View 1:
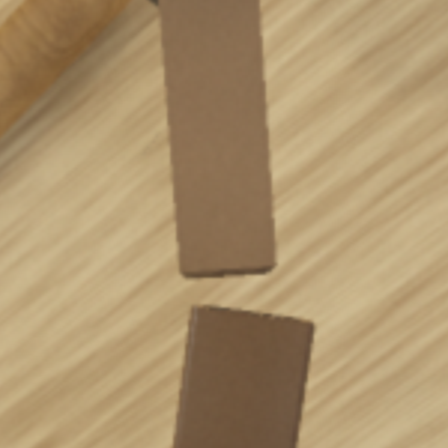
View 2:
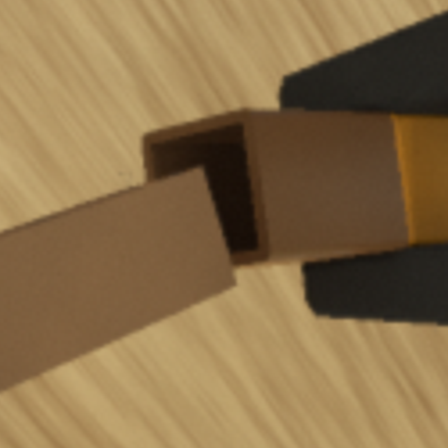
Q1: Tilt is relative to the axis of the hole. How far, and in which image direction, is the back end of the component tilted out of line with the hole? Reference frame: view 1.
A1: 12.0° to the left
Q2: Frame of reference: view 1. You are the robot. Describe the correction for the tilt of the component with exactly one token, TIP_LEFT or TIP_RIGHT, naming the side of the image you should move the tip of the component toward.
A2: TIP_LEFT
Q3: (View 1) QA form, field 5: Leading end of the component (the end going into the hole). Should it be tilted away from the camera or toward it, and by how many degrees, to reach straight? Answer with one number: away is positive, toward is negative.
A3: 1.8°
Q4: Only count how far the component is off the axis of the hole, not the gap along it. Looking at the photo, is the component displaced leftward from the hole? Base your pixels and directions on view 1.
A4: Yes
